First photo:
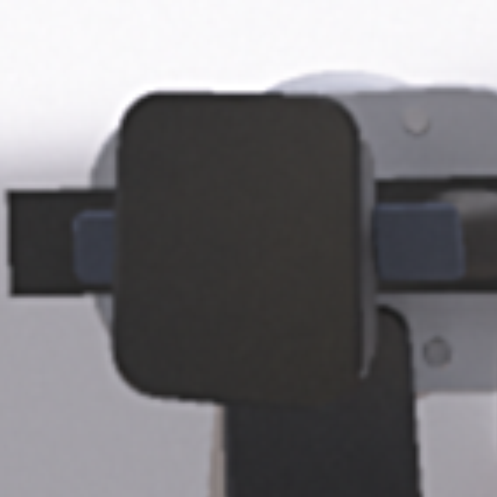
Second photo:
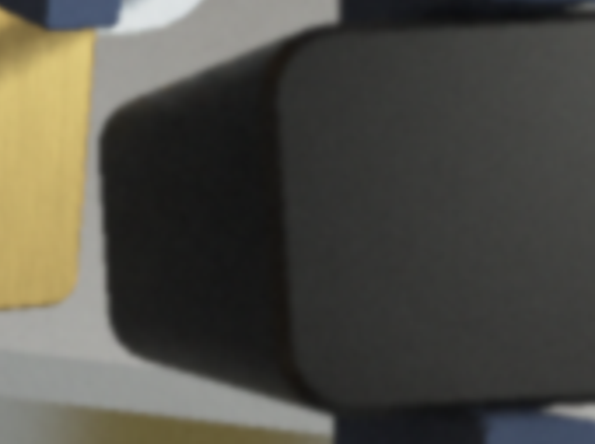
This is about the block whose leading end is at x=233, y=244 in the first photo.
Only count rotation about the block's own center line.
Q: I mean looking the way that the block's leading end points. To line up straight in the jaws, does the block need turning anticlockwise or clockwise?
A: Clockwise
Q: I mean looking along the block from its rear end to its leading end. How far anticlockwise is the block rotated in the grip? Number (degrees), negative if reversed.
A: 4.4
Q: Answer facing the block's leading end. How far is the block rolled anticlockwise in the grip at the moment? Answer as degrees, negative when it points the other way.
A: -4.4
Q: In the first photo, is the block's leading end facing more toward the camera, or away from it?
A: Toward
